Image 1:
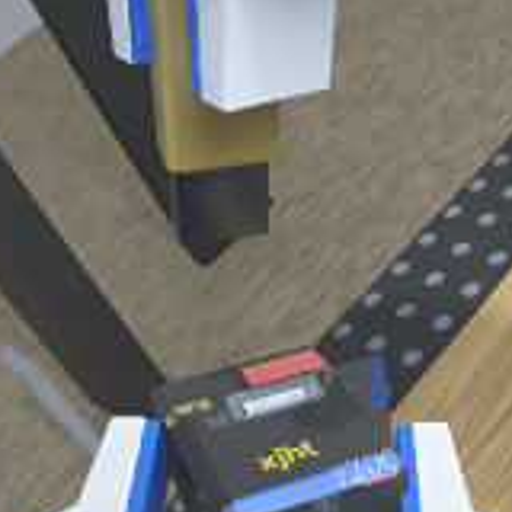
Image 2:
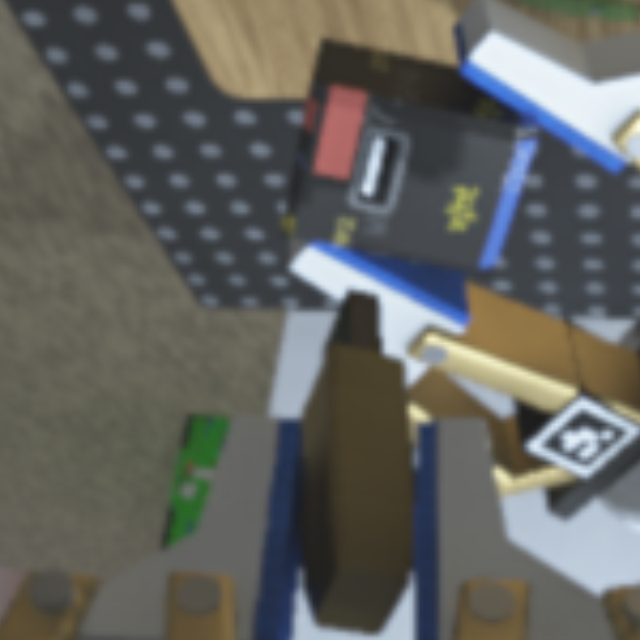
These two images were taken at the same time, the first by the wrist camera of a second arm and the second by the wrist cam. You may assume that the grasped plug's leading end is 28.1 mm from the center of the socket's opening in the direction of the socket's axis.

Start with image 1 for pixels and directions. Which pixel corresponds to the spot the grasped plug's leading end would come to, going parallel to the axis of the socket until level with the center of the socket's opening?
(238, 403)

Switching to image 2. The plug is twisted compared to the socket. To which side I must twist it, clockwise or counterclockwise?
Counterclockwise

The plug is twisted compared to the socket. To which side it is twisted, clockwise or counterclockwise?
Clockwise

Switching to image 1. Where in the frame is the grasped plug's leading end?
(221, 232)

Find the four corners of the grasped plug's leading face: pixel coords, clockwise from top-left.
(173, 230), (261, 217), (270, 234), (179, 248)

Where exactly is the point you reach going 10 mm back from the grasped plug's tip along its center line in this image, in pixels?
(218, 164)

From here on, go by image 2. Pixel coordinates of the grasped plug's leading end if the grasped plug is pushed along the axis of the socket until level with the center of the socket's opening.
(366, 201)

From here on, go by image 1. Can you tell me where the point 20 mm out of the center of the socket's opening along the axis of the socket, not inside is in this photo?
(267, 278)

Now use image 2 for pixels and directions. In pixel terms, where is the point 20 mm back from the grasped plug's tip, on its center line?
(354, 434)

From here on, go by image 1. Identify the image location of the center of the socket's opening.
(276, 396)

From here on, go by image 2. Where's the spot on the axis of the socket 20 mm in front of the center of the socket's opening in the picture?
(368, 253)

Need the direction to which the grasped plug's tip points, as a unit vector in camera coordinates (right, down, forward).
[-0.08, -0.67, 0.74]

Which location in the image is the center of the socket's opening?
(378, 171)

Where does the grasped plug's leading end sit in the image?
(350, 323)

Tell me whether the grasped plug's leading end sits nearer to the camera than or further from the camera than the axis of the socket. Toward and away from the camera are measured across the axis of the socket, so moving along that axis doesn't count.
further

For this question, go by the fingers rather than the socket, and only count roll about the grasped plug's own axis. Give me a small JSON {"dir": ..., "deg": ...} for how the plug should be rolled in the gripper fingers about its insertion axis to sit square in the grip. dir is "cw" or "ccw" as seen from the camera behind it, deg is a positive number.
{"dir": "ccw", "deg": 19}

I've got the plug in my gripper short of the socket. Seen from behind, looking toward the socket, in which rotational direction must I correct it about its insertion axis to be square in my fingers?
Counter-clockwise
